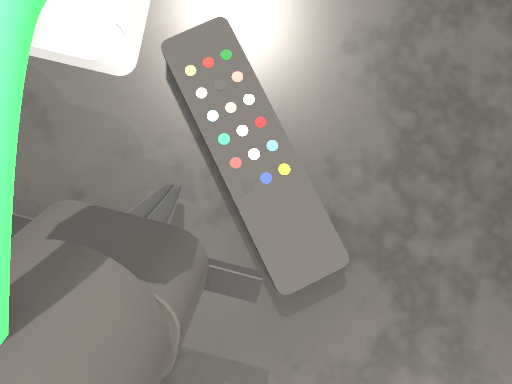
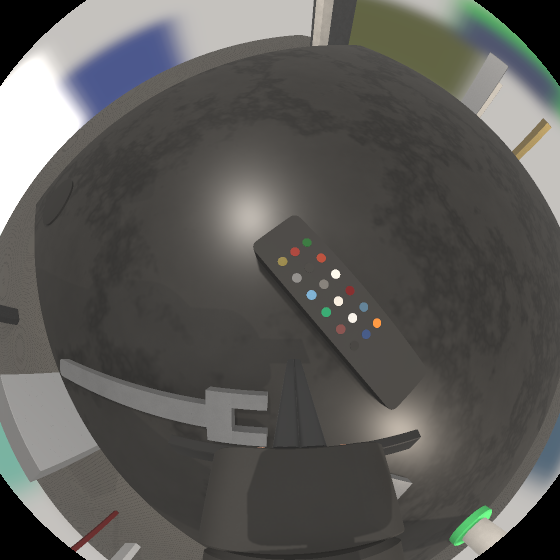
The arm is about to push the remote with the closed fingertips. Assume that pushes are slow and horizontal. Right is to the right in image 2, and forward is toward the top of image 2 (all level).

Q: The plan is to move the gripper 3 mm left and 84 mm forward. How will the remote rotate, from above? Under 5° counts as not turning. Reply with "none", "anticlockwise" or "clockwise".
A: clockwise

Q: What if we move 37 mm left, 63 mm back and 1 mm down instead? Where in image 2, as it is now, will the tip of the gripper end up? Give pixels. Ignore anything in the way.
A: (244, 437)

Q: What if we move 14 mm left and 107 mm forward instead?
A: (274, 223)

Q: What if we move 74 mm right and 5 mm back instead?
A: (387, 360)

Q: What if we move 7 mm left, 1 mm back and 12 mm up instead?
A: (283, 365)
